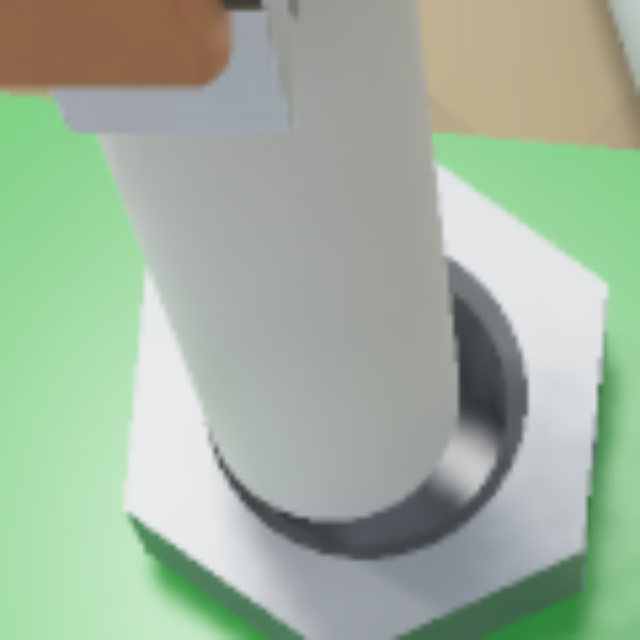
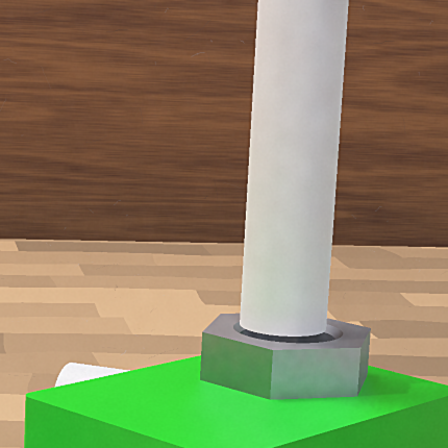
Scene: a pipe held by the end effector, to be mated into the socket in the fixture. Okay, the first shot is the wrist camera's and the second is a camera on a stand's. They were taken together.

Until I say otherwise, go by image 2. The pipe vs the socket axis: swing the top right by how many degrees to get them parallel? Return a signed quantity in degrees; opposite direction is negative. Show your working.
Tip at (282, 326)
50 mm back along its center line: (294, 134)
If it were straight, that would be at (294, 134)
The difference has a component of 0.0 px left
At about 3.95 px/mm, that's 0.0 / 3.95 = 0.0 mm
Its top leans asin(0.0 / 50) = 0° that way
Answer: 0

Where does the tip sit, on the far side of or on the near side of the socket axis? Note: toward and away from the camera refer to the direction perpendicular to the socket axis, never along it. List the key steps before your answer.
Image 2: tip at (282, 326), socket at (288, 330)
Image 1: tip at (332, 392), socket at (365, 396)
Let g be the gap along the axis, d the offset away from image 2's camera, and s the offset to the right in image 2
s ≈ -1.4 mm
In image 2 it looks 0.9 mm out along the axis: 0.98 g + 0.22 d = 0.9
In image 1 it looks -2.8 mm across the axis (right is positive): 0.93 d + 0.36 s = -2.8
Solving: g = 1.5 mm, d = -2.5 mm
Answer: near side

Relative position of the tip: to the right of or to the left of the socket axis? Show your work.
Tip at (282, 326), socket at (288, 330)
Gap along the axis ≈ 1.5 mm
Pushed straight in, it lands at (282, 331)
Its miss has a component of 5.4 px left
Scale that way ≈ 3.85 px/mm
Offset = 5.4 / 3.85 = 1.4 mm
Answer: left
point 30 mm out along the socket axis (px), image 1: (337, 261)
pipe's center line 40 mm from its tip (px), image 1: (285, 201)
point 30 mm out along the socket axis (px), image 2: (295, 216)
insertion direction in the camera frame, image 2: [-0.05, 0.98, 0.19]
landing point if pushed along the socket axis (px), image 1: (333, 398)
